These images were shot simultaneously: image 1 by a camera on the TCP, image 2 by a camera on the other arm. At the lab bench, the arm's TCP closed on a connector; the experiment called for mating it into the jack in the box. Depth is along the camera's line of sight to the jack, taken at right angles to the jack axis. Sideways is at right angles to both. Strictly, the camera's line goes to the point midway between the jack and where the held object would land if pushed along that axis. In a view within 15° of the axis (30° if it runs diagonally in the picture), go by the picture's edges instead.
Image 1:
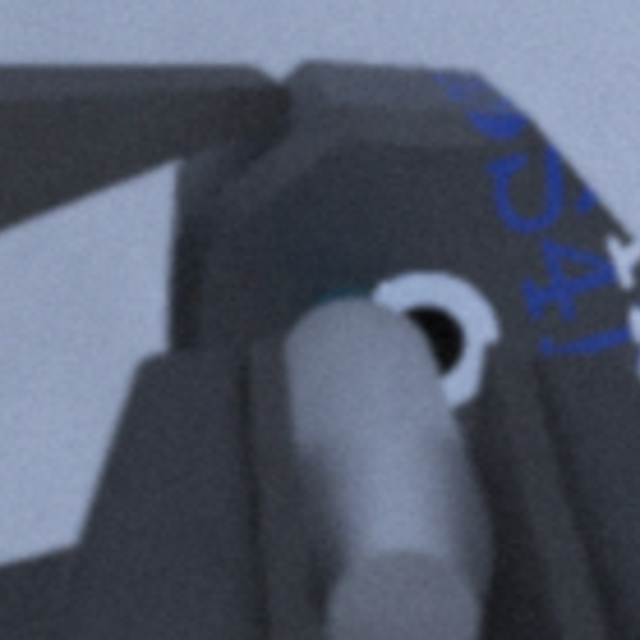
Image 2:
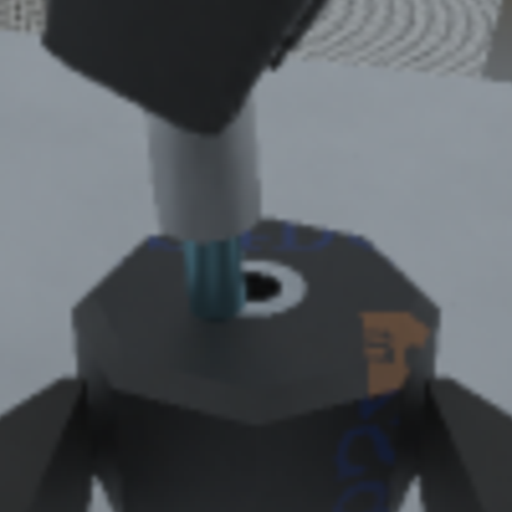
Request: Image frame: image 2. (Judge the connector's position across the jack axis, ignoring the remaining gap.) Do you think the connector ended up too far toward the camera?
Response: Yes

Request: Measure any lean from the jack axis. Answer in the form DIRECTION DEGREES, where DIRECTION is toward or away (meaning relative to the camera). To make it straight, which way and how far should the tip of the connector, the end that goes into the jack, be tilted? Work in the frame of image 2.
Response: toward 2.6

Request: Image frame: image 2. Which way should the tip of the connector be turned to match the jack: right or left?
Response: Left

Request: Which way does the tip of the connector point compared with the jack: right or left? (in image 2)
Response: Right

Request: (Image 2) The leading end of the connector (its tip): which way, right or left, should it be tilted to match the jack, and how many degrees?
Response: Left, 3.5°

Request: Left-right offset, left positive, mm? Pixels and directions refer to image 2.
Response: 3.5 mm

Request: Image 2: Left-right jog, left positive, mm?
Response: -3.5 mm
